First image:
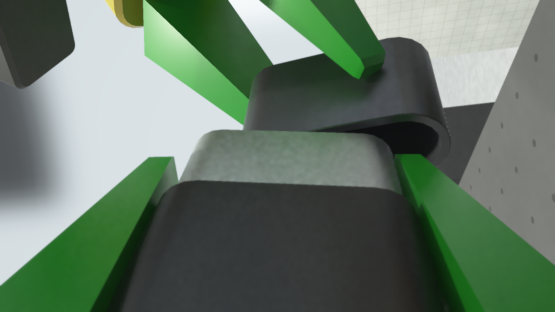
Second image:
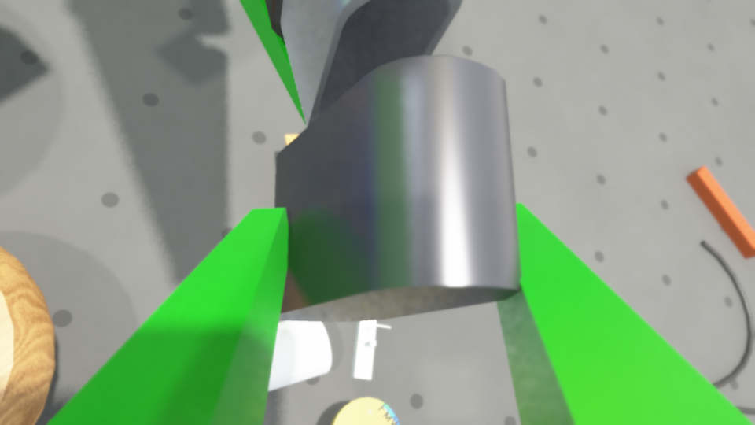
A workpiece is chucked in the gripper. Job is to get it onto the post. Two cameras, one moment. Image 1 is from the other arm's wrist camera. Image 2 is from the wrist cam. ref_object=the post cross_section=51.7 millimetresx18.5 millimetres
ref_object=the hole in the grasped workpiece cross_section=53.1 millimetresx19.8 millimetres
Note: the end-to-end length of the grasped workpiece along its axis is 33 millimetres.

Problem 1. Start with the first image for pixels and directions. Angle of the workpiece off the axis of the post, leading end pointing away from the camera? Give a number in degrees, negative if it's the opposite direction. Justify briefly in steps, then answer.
Leading end at (337, 159)
30 mm back along its center line: (337, 88)
If it were straight, that would be at (334, 108)
The difference has a component of 20.7 px closer to the camera
At about 2.79 px/mm, that's 20.7 / 2.79 = 7.4 mm
Its back end leans asin(7.4 / 30) = 14° that way, so its leading end points farther from the camera
Answer: 14

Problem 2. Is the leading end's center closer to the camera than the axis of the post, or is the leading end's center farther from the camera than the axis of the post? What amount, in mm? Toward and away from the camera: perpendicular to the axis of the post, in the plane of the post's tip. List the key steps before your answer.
The first image: leading end at (337, 159), post at (291, 161)
The second image: leading end at (375, 131), post at (373, 75)
Let g be the gap along the axis, d the offset away from the first image's camera, and s the offset to the right in the first image
s ≈ 12.2 mm
In the first image it looks 2.1 mm out along the axis: 0.57 g - 0.82 d + 0.08 s = 2.1
In the second image it looks 9.9 mm out along the axis: 0.9 g + 0.16 d + 0.4 s = 9.9
Solving: g = 5.2 mm, d = 2.2 mm
Answer: farther, 2.2 mm

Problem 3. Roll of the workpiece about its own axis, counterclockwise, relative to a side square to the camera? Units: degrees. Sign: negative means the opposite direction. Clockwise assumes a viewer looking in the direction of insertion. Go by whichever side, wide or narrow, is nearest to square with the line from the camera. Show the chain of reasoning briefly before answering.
Across its leading end, its midline runs from (241, 173) to (450, 141)
Square to the camera, that would run from (234, 159) to (448, 158)
So it's rolled about 13° clockwise
Answer: -13

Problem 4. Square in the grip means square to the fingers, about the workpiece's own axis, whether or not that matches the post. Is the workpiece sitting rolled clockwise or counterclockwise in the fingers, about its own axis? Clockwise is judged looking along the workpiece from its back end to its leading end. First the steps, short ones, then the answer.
Across its leading end, its midline runs from (241, 173) to (450, 141)
Square in the fingers, that would run from (233, 136) to (436, 180)
So it's rolled about 32° clockwise
Answer: clockwise

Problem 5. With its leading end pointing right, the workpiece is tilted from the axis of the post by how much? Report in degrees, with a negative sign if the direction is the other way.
-1

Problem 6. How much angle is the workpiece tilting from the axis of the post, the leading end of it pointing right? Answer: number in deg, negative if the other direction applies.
-1

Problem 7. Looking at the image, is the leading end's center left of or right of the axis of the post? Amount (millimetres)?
right, 12.2 mm

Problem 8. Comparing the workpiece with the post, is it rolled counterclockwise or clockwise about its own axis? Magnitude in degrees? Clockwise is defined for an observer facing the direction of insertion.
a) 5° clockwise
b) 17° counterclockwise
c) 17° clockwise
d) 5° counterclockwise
c
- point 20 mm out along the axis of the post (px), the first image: (295, 124)
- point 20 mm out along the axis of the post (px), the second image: (405, 185)
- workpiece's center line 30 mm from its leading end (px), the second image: (378, 291)
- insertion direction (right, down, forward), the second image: [-0.26, -0.94, 0.21]
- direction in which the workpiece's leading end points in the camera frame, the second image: [-0.02, -0.96, 0.27]
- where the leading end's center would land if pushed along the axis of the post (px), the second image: (368, 106)
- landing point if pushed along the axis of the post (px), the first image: (338, 170)
